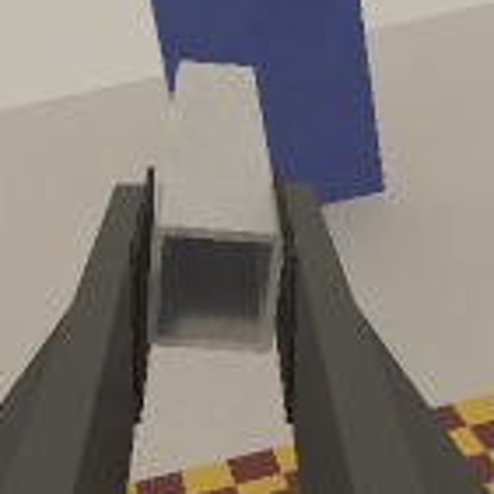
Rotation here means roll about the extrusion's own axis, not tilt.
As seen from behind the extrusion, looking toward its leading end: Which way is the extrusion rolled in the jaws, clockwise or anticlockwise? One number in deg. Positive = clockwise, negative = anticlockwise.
5
